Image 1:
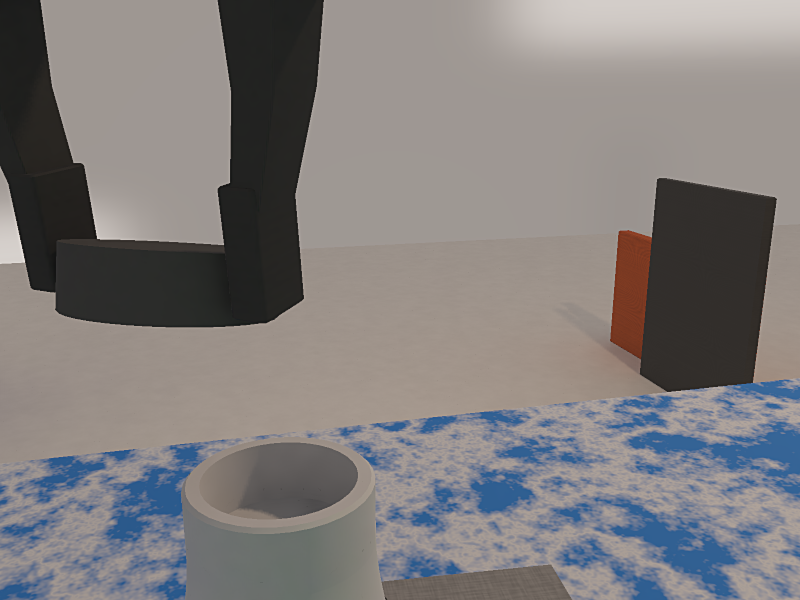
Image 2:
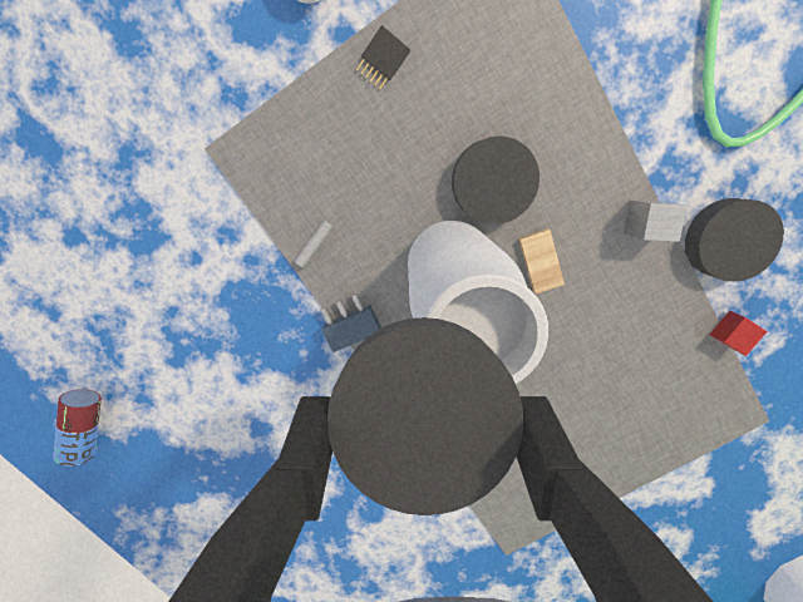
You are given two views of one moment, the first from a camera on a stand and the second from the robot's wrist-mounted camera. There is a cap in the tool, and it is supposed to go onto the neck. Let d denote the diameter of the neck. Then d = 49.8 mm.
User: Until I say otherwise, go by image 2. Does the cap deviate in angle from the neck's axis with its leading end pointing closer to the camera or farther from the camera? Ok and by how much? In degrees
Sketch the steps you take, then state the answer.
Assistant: If it were straight, the cap would be seen about 29° from end-on
It's seen about 18° from end-on
Its back end leans 29 - 18 = 11° closer to the camera, so its leading end points farther from the camera
Final answer: Farther, 11°
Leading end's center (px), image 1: (171,312)
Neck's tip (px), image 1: (279,477)
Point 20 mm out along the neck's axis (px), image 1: (276,405)
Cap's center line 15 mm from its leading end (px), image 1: (173,252)
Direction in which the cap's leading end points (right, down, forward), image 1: [-0.06, 0.99, 0.10]
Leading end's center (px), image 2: (423,403)
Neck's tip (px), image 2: (485,336)
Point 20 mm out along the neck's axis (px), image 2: (495,356)
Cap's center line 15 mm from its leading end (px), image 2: (424,420)
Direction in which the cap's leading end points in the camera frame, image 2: [0.01, -0.10, 0.99]
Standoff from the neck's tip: 43.2 mm
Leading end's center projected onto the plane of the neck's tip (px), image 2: (418,350)
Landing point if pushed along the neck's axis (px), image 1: (184,466)

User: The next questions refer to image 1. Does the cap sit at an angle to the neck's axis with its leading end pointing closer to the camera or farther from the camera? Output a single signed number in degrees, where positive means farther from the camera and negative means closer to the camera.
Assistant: -8

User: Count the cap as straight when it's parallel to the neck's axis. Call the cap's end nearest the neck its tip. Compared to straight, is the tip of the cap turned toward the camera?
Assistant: Yes

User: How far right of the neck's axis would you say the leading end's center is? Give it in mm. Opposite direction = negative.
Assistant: -24.4
